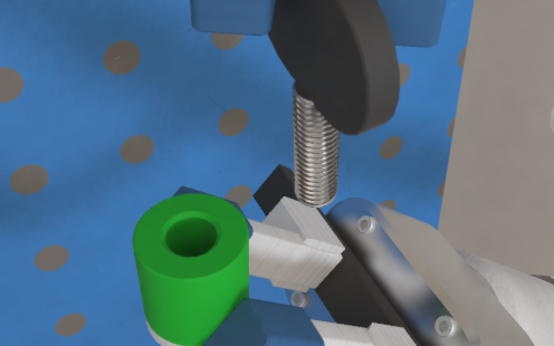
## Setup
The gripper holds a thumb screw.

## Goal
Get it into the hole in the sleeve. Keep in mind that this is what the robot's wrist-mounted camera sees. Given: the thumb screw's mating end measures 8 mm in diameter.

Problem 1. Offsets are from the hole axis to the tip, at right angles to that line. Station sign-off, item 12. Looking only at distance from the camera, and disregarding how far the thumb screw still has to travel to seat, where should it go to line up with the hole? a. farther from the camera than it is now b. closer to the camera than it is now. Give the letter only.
b
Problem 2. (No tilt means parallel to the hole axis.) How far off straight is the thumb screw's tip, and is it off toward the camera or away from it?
6°, away from the camera
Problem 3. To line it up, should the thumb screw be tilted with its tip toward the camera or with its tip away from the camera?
Tilt it 6° with its tip toward the camera.
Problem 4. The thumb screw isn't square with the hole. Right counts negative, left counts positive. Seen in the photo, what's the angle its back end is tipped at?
3°
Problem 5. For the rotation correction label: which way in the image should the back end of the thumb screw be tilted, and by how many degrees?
Right, 3°
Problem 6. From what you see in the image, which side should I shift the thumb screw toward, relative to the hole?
The left
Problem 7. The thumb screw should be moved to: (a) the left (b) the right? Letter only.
a
